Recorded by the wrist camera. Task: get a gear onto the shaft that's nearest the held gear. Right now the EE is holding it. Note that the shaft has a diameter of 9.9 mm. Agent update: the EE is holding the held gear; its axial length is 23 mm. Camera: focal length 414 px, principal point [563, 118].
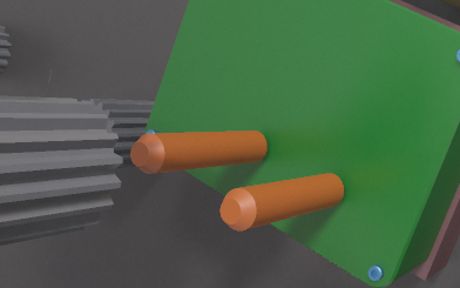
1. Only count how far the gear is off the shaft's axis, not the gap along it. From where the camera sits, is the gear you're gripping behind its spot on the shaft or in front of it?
In front
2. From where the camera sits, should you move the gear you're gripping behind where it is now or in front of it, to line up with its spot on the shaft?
Behind
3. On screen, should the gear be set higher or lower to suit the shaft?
higher
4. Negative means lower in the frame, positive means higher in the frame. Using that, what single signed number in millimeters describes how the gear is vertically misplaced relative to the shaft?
-1.2 mm
